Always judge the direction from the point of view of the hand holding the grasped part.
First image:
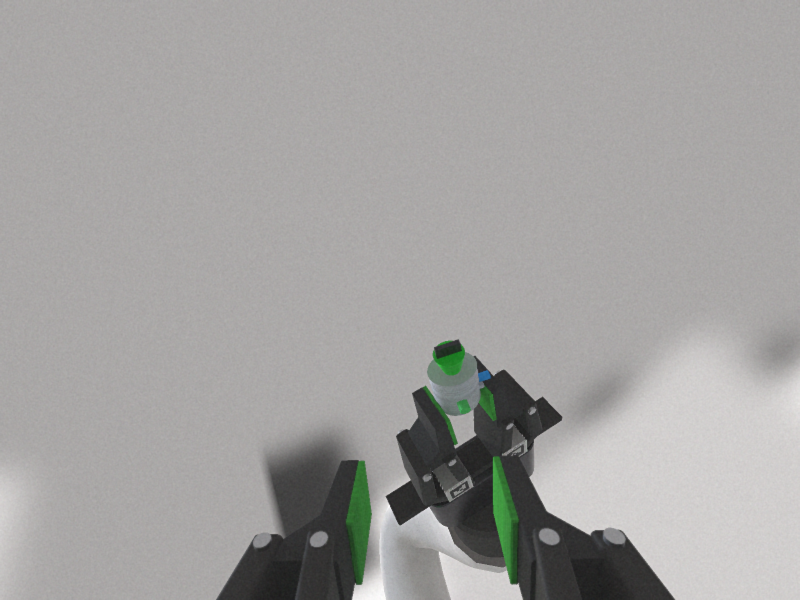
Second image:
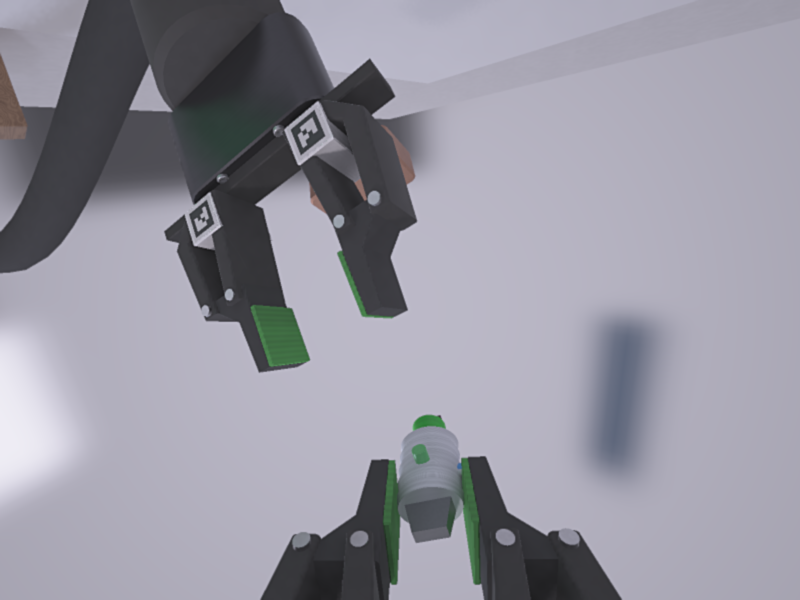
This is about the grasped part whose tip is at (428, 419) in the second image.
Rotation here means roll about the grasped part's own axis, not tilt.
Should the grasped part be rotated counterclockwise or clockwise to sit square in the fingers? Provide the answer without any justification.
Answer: Clockwise
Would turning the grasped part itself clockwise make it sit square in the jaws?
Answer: Yes
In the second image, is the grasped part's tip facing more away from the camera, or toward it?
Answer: Away
